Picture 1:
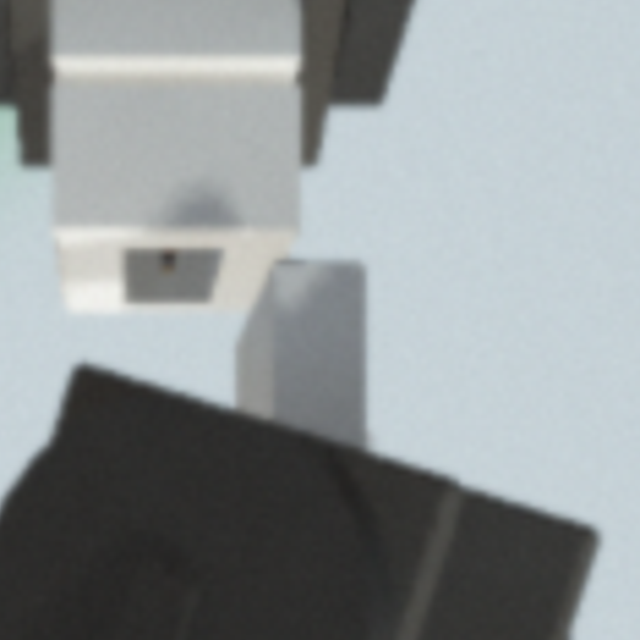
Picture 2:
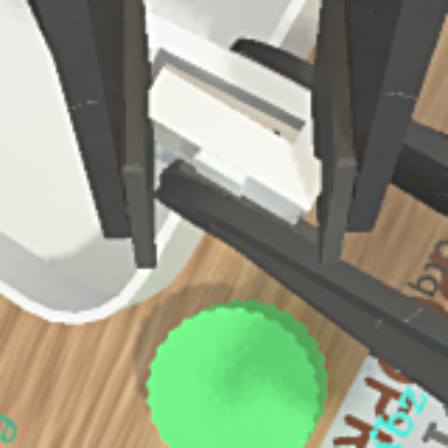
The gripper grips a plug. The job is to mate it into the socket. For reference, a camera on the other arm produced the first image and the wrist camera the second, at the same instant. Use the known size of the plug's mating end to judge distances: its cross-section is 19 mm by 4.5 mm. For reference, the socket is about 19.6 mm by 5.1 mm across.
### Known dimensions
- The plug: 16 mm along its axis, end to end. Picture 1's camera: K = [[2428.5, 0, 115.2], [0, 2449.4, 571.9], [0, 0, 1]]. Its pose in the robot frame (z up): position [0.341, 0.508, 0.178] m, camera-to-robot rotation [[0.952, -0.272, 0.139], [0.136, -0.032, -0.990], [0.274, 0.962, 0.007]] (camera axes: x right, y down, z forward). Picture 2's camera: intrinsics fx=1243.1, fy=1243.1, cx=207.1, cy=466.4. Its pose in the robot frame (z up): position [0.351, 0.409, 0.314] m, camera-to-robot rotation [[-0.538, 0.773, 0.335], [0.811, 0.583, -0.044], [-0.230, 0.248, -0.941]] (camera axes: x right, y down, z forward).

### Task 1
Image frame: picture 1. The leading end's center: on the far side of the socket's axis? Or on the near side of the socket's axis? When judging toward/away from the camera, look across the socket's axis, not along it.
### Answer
near side

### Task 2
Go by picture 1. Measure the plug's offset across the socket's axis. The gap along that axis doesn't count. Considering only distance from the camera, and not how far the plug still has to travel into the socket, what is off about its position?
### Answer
It is too close to the camera

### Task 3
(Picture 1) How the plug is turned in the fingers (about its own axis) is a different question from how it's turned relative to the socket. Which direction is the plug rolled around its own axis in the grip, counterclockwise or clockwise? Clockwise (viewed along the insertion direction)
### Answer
clockwise

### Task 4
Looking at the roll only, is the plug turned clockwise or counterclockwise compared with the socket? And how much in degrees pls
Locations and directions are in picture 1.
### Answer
clockwise, 3°

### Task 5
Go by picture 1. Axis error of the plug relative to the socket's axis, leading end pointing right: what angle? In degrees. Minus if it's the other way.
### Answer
0

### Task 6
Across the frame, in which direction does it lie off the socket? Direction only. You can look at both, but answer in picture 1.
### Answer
right

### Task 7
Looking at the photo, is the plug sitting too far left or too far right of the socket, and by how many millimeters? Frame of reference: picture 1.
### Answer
Too far right, 6.6 mm

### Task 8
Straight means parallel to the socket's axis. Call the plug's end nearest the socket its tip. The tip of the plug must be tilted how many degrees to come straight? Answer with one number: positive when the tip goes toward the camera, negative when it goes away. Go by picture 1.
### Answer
+4°

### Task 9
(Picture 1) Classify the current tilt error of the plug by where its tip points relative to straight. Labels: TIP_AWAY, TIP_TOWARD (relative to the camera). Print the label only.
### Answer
TIP_AWAY
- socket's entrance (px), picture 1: (170, 278)
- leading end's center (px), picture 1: (295, 302)
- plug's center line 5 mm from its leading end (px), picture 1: (296, 397)
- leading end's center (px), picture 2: (233, 167)
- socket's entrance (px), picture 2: (222, 103)
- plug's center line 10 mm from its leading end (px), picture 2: (235, 150)
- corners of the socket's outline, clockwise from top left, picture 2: (160, 46), (306, 121), (286, 160), (140, 85)
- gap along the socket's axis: 2.0 mm
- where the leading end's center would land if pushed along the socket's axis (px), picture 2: (234, 171)
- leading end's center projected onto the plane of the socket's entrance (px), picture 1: (295, 264)
